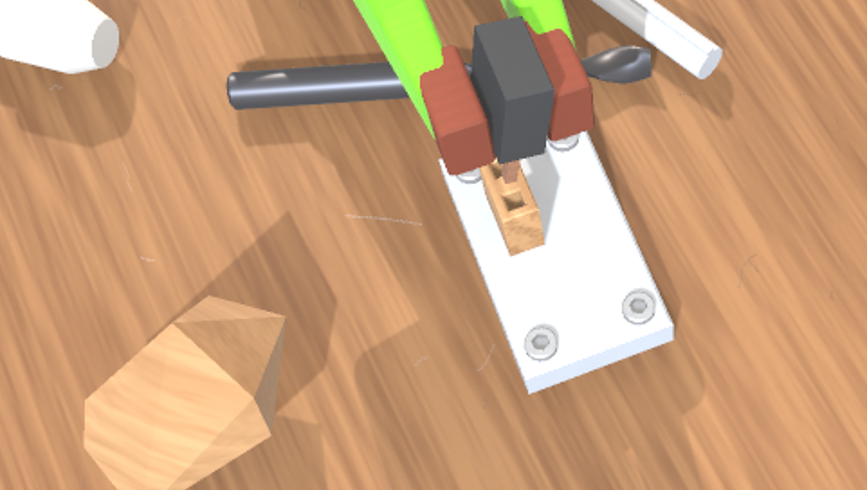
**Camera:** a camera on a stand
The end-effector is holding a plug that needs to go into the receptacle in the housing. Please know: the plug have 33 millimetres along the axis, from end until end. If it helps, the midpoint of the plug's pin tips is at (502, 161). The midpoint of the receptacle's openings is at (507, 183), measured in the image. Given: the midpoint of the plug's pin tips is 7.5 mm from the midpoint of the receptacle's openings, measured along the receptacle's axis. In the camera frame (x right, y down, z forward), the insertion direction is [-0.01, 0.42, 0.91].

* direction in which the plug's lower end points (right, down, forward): [-0.18, 0.47, 0.86]
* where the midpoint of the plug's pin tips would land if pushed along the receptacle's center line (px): (506, 180)
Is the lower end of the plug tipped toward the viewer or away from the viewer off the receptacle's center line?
toward
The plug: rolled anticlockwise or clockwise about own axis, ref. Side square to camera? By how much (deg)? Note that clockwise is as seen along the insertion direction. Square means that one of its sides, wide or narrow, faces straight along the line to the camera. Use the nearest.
anticlockwise, 25°
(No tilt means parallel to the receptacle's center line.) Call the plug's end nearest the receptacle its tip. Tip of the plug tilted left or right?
Left
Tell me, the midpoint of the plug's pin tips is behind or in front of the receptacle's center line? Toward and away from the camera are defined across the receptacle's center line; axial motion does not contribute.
behind
